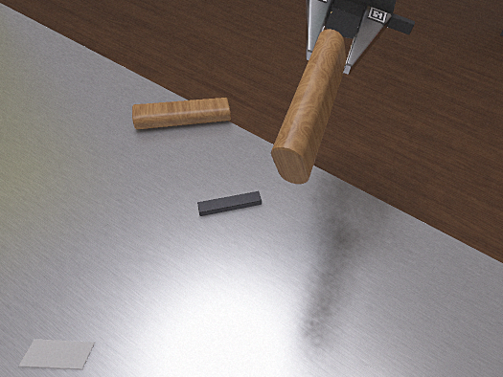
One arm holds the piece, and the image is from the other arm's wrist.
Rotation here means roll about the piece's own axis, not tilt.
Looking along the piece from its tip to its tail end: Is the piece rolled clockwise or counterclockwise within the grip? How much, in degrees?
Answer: counterclockwise, 20 degrees
